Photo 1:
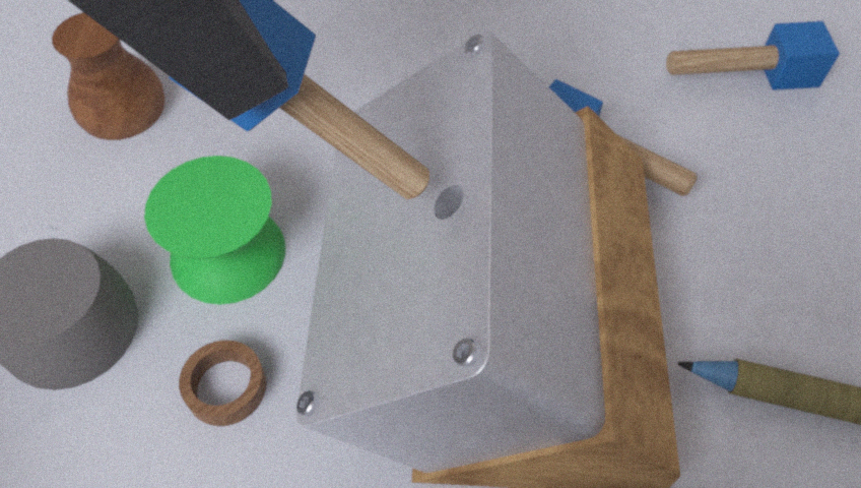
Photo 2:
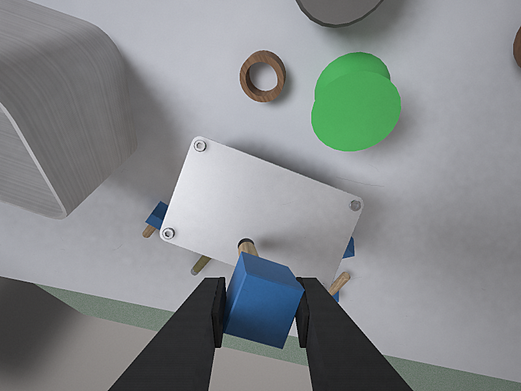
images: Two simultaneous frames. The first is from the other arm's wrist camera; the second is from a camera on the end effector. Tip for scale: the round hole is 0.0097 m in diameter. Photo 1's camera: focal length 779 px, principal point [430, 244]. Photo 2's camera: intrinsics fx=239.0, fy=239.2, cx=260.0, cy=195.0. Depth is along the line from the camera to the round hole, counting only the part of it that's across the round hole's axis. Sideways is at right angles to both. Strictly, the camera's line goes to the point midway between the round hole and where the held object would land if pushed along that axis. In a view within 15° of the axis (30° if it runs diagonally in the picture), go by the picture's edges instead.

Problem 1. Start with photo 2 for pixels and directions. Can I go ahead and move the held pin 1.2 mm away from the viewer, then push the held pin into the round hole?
No. Tilt the held pin's tail end 6.2° to the left, pivoting on its tip. Then make that move, and guide it straight in.

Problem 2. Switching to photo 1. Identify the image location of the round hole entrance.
[448, 202]

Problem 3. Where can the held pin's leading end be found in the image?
[419, 185]

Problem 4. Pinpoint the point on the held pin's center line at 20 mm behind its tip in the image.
[357, 140]

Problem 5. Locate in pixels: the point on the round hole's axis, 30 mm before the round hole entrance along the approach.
[361, 140]

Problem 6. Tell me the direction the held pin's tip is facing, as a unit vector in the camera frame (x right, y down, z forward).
[0.70, 0.49, 0.52]

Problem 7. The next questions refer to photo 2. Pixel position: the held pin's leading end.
[246, 249]

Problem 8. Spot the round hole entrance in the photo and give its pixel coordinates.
[246, 246]

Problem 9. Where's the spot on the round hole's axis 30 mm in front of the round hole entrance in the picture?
[244, 266]

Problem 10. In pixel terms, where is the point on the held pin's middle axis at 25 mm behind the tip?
[251, 266]

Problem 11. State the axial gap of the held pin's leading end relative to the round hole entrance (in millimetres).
9.3

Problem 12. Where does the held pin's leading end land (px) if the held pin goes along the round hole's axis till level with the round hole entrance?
[247, 244]

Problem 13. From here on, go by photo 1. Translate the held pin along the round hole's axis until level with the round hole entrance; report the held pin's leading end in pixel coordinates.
[444, 203]
